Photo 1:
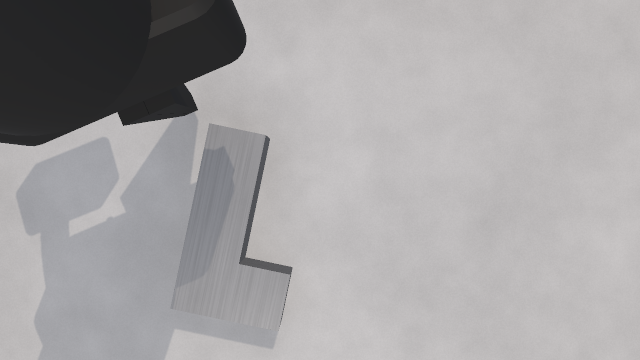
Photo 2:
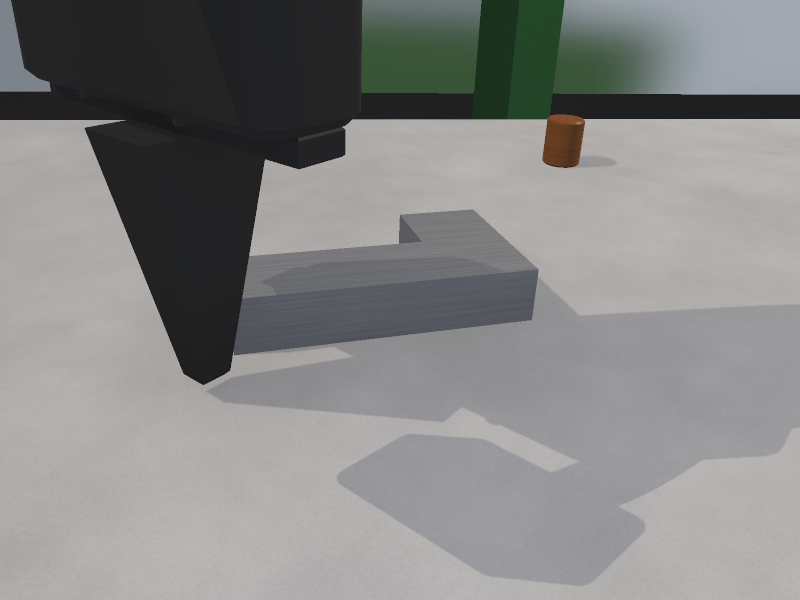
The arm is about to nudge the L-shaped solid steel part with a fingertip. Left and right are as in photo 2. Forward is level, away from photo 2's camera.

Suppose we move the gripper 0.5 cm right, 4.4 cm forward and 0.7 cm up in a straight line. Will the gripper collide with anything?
Yes.
